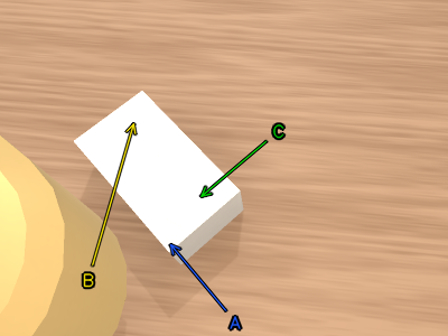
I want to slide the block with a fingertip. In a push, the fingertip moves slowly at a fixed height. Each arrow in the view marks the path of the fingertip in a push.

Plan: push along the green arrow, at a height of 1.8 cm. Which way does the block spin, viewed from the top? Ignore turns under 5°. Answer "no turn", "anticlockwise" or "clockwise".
clockwise
